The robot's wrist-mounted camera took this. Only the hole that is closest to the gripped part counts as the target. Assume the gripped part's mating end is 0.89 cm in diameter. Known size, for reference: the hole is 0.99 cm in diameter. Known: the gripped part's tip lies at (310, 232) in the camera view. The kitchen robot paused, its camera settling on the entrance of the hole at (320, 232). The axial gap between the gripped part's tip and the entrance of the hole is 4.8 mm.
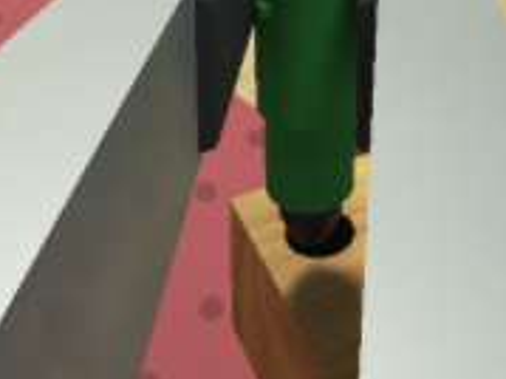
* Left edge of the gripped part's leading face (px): (292, 233)
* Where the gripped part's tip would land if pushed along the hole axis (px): (310, 262)
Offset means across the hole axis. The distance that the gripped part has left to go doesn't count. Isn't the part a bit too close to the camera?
Yes
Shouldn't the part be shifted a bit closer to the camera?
No
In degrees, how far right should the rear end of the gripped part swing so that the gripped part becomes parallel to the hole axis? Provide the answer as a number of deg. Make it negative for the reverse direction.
1
